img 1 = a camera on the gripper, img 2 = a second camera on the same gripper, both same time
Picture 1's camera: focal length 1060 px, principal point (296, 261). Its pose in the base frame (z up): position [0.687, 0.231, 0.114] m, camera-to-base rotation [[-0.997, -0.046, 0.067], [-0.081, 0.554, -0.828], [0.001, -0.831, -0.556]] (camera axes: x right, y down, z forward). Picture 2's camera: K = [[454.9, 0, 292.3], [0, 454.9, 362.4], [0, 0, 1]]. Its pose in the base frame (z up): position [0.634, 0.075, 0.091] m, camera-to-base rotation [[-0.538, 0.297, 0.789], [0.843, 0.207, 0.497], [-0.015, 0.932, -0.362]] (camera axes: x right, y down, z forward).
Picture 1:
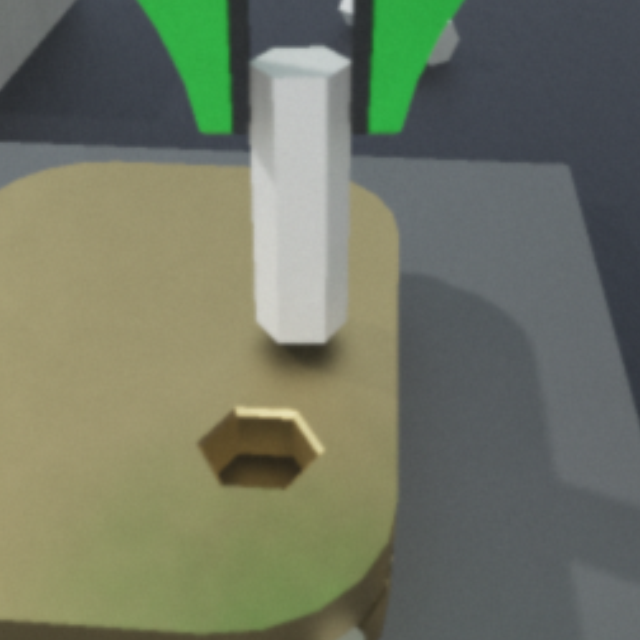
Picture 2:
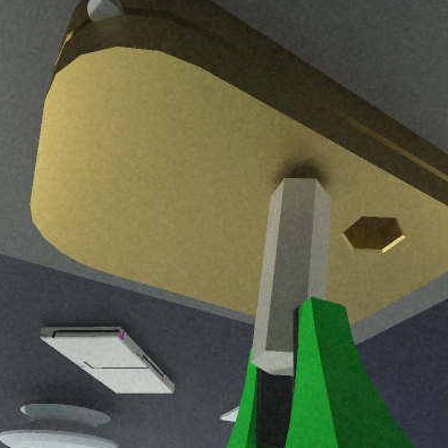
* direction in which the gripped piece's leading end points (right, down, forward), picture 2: [0.08, -0.92, 0.38]
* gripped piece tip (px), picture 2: (300, 198)
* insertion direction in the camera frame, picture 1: [0.00, 0.83, 0.56]
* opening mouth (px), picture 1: (259, 446)
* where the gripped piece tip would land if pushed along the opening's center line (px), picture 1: (301, 333)
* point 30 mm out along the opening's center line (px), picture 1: (254, 236)
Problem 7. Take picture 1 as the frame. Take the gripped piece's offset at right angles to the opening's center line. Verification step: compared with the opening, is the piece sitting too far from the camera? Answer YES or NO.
YES
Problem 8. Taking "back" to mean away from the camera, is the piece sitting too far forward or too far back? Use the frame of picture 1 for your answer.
too far back
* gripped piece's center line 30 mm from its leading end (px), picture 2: (288, 329)
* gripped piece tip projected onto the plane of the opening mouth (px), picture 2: (301, 189)
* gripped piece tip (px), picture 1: (301, 320)
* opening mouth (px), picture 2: (373, 235)
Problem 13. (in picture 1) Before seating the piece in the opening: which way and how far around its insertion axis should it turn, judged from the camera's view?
clockwise 5°
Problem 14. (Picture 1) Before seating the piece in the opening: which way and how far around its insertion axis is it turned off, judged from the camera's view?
counterclockwise 5°
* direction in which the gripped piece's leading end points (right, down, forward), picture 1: [0.01, 0.87, 0.50]
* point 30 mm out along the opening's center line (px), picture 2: (380, 353)
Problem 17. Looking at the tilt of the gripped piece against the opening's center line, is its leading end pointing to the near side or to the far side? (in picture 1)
near side
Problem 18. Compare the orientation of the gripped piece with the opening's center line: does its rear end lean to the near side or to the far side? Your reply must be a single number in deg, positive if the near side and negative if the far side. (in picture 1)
-4
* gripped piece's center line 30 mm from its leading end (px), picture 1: (300, 114)
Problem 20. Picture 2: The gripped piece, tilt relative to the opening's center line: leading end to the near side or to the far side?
far side
